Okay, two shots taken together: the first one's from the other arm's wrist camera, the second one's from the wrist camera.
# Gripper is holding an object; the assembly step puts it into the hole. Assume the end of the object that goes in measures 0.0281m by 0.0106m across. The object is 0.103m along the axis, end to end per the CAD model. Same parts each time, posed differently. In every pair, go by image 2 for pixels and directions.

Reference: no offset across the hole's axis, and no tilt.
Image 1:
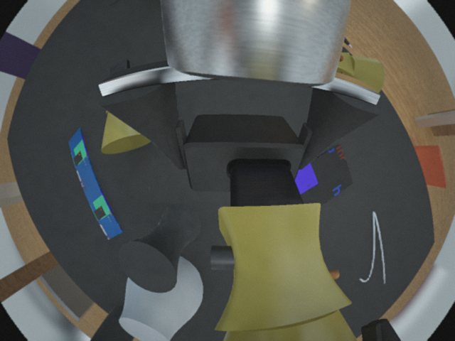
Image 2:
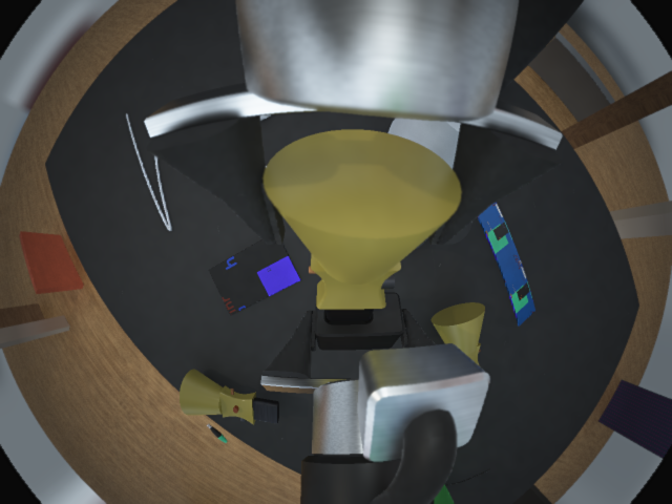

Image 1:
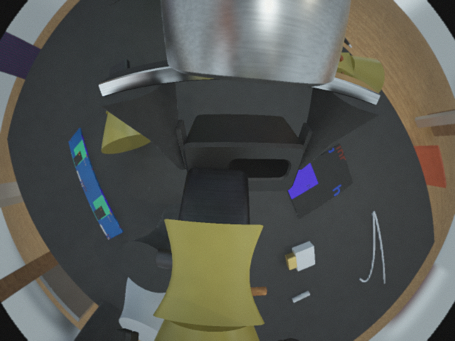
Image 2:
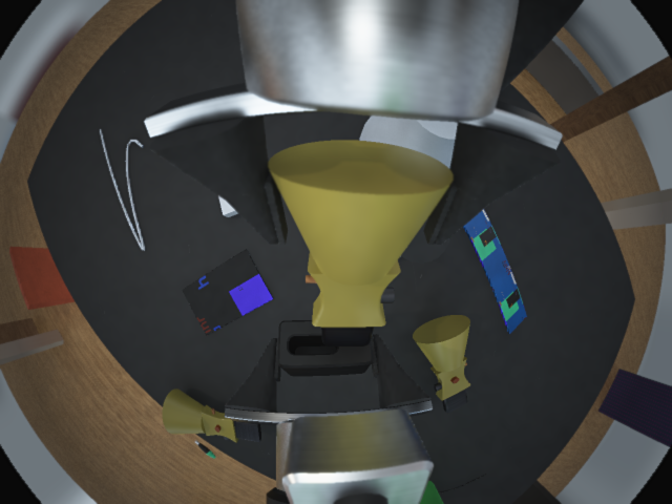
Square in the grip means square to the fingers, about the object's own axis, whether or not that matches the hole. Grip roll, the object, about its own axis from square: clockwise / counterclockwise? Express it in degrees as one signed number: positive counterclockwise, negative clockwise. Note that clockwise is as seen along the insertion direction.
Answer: 0
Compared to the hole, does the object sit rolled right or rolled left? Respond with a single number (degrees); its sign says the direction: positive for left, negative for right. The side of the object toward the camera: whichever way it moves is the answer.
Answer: 3
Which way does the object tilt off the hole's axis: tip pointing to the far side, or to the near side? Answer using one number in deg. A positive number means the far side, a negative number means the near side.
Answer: -13
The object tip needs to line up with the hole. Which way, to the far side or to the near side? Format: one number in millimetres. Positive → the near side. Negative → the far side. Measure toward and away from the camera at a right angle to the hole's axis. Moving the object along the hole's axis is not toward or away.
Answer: 1.2
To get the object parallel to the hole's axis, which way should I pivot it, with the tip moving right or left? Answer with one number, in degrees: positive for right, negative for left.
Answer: 2
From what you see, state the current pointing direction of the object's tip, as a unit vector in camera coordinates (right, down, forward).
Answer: [-0.02, 0.78, 0.62]

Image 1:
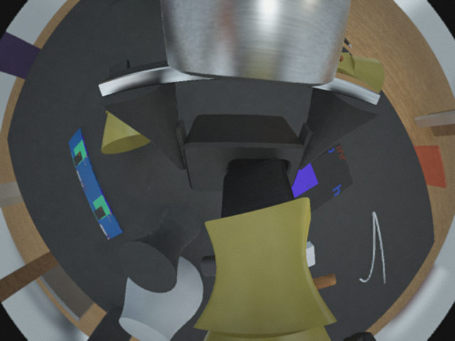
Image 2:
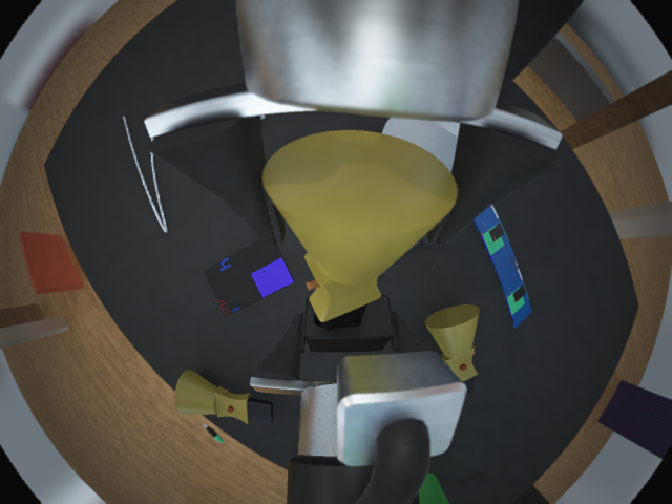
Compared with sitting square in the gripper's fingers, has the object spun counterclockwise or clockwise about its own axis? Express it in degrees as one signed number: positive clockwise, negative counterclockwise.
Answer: -25
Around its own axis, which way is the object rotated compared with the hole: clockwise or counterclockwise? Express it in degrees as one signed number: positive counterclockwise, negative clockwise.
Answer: 25
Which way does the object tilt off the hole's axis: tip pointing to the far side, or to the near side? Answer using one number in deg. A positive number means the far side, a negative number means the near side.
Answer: -2
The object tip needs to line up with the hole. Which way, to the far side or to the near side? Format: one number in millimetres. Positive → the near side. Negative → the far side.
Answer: -0.6
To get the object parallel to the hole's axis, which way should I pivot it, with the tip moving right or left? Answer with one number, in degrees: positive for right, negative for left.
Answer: 2
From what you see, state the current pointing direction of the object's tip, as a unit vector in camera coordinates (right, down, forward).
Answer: [-0.04, 0.64, 0.77]
